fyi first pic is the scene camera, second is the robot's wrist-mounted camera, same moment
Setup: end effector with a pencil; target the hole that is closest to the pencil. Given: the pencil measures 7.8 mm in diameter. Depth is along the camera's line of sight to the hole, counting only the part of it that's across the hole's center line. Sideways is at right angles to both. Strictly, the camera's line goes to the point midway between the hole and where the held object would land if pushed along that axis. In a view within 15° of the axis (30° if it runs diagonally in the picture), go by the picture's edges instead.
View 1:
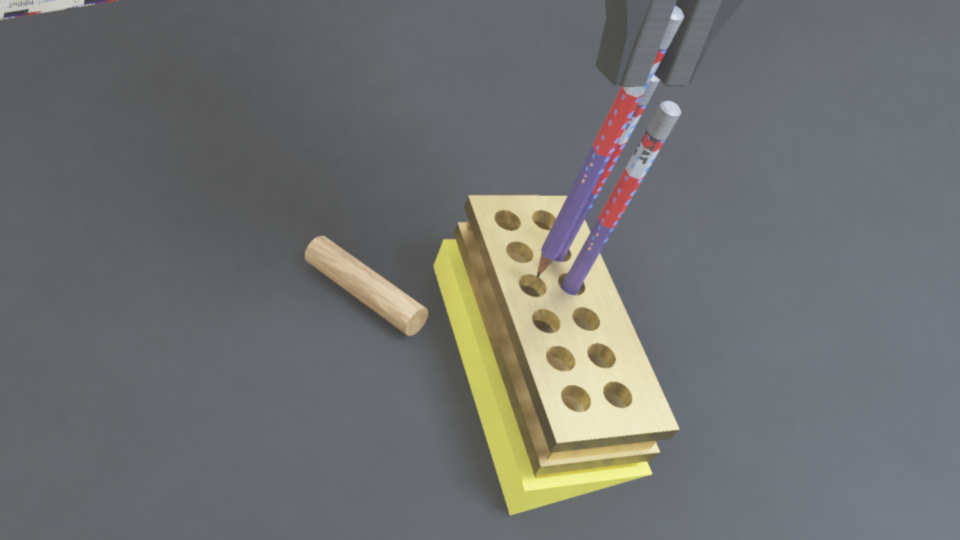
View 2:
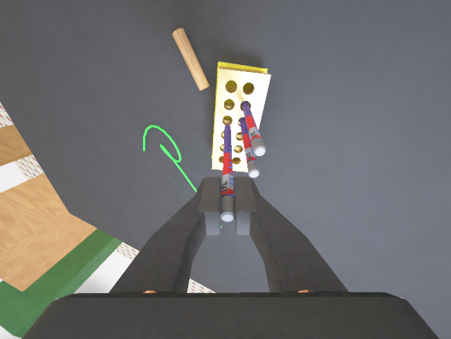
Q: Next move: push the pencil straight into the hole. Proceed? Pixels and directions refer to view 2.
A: Yes. It's lined up and straight, so slide it straight in.
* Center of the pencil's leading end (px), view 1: (537, 276)
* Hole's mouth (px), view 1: (532, 285)
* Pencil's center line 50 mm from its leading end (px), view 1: (579, 193)
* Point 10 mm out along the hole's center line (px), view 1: (540, 270)
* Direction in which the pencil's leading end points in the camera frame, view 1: [-0.28, 0.64, 0.72]
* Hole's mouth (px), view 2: (227, 120)
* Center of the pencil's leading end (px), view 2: (227, 122)
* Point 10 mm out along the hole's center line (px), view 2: (227, 123)
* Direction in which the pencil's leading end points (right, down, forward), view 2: [0.00, -0.58, 0.81]
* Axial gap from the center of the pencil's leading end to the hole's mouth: 5.8 mm
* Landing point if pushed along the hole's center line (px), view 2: (227, 120)
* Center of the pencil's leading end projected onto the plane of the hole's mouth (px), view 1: (532, 285)
